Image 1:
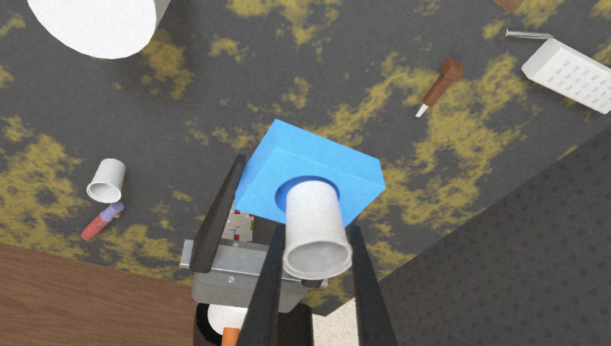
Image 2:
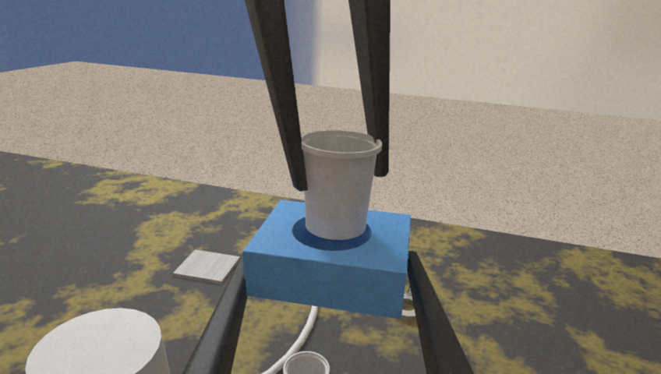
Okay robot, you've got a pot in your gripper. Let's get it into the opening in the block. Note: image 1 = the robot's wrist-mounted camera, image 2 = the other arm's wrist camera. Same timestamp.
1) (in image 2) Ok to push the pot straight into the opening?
Yes. It's lined up and straight, so guide it straight in.
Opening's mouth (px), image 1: (307, 197)
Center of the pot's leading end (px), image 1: (311, 198)
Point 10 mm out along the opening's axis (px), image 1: (308, 213)
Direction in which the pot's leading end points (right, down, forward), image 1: [-0.07, -0.72, 0.69]
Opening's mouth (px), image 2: (331, 230)
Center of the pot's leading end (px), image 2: (335, 225)
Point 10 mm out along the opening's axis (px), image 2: (332, 208)
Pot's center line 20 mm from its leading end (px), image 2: (338, 180)
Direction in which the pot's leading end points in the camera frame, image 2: [-0.05, 0.92, 0.38]
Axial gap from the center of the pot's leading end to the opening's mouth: 1.4 mm
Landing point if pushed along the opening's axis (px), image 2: (335, 228)
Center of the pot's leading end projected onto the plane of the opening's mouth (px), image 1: (311, 196)
